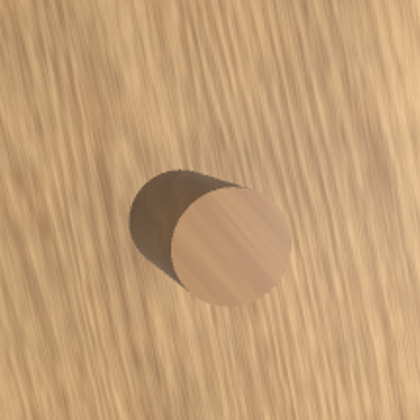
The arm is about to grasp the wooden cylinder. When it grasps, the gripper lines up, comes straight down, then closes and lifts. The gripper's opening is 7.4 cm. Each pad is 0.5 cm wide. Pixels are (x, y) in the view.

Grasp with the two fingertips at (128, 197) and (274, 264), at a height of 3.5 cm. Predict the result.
It's held firmly, and lifts cleanly.
